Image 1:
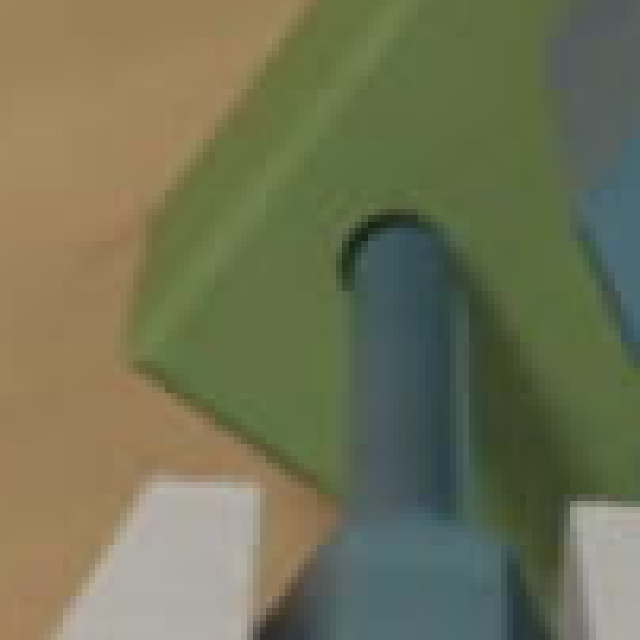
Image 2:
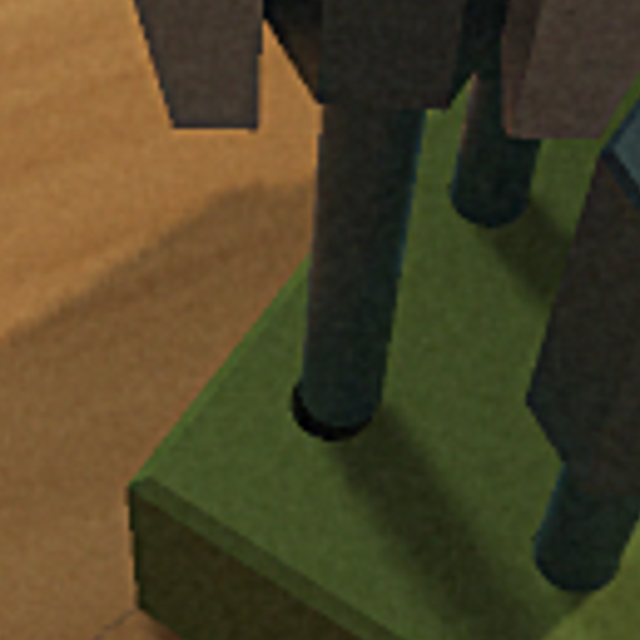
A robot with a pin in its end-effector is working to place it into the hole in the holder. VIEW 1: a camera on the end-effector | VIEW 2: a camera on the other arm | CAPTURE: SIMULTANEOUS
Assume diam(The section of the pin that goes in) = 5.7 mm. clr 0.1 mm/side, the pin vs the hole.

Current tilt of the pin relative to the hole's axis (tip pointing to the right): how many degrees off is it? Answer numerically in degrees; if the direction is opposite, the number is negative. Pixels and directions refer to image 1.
0

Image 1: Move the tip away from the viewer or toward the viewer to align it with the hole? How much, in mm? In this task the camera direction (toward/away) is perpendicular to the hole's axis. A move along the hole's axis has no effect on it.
away, 0.1 mm

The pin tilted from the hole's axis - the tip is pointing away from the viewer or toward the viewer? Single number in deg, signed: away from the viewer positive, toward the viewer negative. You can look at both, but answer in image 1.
-1

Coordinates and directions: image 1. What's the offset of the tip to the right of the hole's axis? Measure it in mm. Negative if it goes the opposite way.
0.5

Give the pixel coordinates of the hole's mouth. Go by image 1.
(397, 266)

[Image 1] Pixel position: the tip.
(407, 276)

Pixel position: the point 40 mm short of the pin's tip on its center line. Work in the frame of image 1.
(407, 624)

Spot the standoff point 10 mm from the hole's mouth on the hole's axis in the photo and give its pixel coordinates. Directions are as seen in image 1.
(397, 333)

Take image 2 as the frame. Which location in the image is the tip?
(341, 389)

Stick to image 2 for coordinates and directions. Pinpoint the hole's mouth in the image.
(332, 403)

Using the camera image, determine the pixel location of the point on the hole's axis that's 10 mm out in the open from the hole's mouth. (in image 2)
(340, 334)

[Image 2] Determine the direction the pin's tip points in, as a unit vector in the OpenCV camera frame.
[0.02, 0.47, 0.88]

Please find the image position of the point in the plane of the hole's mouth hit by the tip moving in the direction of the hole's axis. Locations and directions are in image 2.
(339, 401)

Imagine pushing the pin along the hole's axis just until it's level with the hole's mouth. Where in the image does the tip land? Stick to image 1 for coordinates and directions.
(407, 264)
